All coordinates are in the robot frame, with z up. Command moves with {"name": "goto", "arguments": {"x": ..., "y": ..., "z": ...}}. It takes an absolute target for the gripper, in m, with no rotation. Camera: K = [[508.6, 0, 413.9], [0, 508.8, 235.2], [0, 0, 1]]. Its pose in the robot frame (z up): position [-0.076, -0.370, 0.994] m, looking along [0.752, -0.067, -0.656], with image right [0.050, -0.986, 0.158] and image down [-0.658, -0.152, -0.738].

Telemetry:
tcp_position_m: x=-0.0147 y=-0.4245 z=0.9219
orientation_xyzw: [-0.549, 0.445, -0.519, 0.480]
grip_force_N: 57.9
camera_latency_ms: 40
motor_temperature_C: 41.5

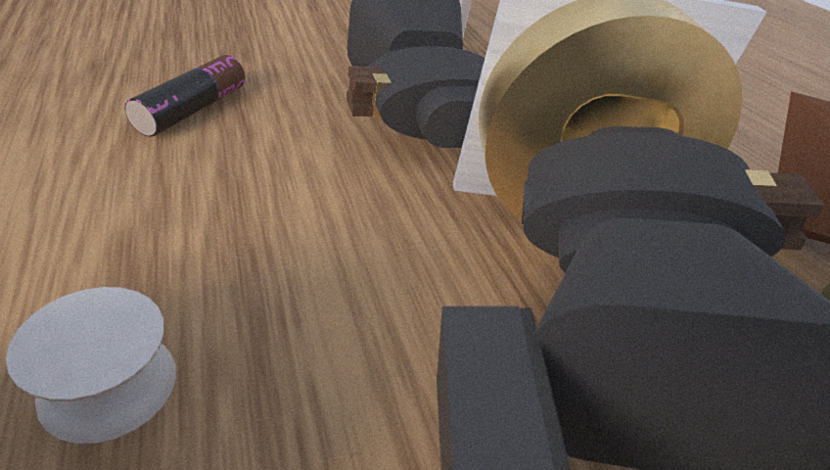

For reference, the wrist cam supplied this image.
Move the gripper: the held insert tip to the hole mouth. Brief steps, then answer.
Now at x=-0.0147 y=-0.4245 z=0.9219
Move by x=0.0066 y=0.0019 z=0.0025
x: -0.0147 + 0.0066 = -0.0081
y: -0.4245 + 0.0019 = -0.4226
z: 0.9219 + 0.0025 = 0.9244
Answer: {"name": "goto", "arguments": {"x": -0.0081, "y": -0.4226, "z": 0.9244}}
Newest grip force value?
57.9 N
